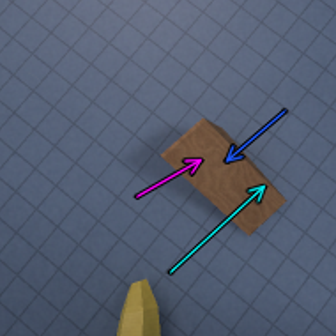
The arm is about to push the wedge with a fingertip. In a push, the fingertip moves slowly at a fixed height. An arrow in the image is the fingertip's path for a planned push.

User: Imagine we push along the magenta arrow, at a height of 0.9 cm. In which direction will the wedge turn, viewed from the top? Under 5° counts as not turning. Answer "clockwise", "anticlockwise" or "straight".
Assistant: clockwise
